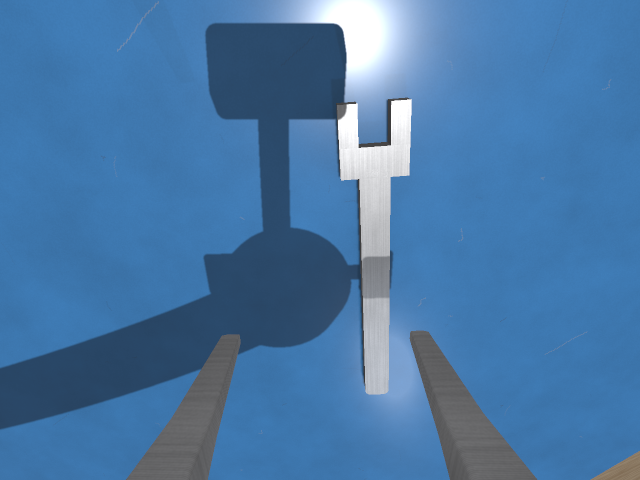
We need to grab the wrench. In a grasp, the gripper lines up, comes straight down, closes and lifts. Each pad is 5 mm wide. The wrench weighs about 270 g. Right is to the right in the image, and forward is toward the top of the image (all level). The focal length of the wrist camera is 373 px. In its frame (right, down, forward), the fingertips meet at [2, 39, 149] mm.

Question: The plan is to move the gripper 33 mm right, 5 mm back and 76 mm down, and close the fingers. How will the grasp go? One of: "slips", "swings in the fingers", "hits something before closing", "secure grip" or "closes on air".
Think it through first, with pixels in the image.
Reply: Open fingertips: [320, 258] and [435, 255]
Their height above the table: 4 mm
Way in: clear.
The fingers overlap it by 6 mm from their tips.
Width at the pads: 16 mm
Once gripped, the pads press on it head-on.
Weight: about 270 g
Center of mass: [374, 259], 1 mm horizontally from the middle of where it's gripped
The pads can hold that.
Answer: secure grip

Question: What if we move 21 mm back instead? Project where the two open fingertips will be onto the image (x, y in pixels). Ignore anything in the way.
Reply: [244, 377] and [404, 374]

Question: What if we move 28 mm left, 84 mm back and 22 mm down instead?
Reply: [211, 431] and [334, 429]

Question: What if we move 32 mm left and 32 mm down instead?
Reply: [186, 294] and [328, 291]

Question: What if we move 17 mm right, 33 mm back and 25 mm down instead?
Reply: [289, 356] and [426, 353]

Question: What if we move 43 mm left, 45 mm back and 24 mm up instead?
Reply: [130, 468] and [302, 465]

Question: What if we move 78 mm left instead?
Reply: [46, 338] and [215, 335]
